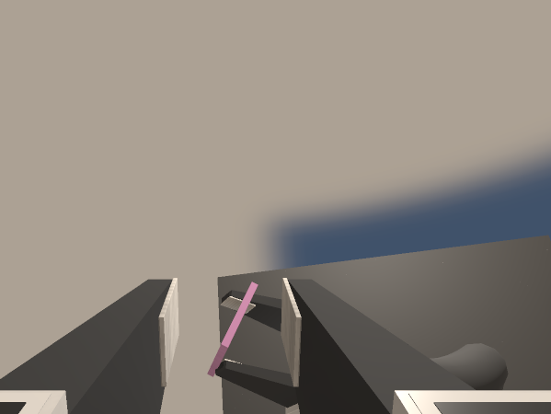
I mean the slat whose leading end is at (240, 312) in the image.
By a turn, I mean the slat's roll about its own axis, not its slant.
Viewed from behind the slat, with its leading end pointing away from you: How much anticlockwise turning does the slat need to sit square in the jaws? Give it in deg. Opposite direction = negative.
-20
